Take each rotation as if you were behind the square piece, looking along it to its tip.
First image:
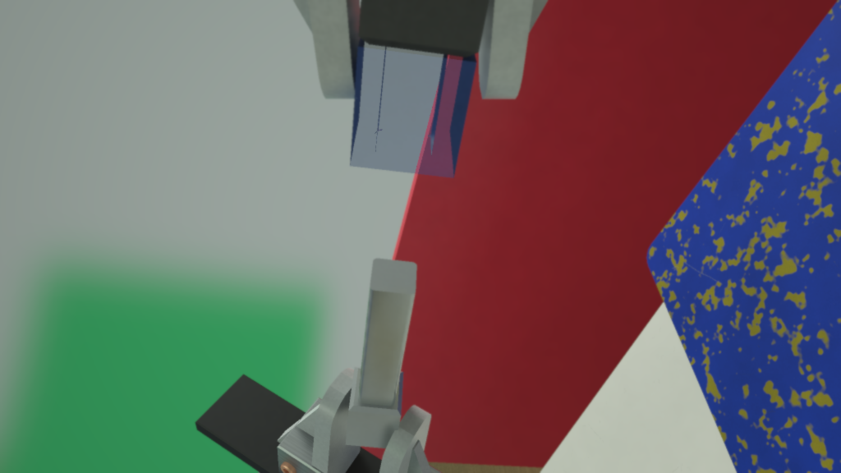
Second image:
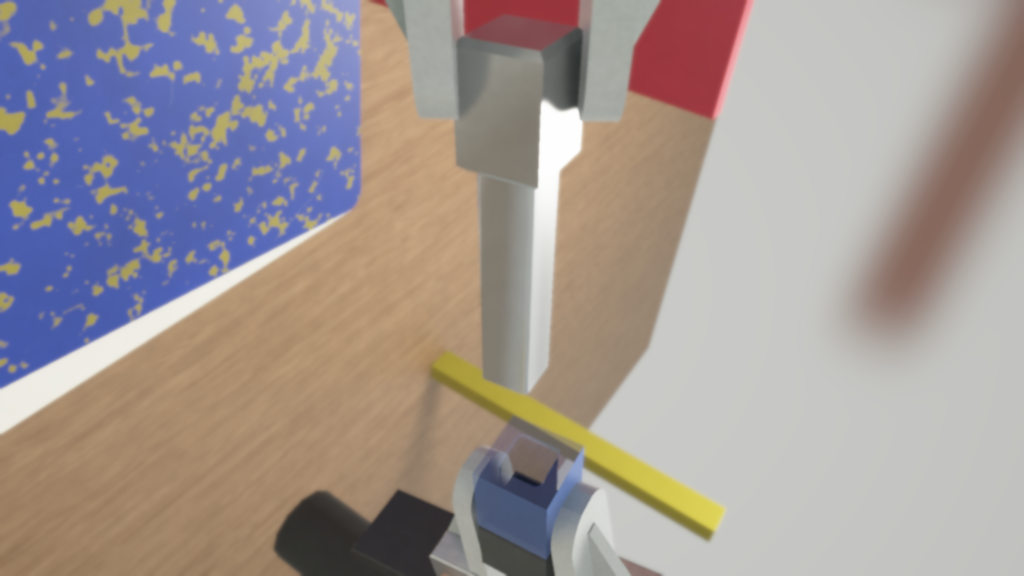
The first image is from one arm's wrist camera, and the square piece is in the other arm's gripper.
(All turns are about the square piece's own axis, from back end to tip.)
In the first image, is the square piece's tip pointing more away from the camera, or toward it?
toward

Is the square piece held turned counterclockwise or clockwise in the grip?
clockwise
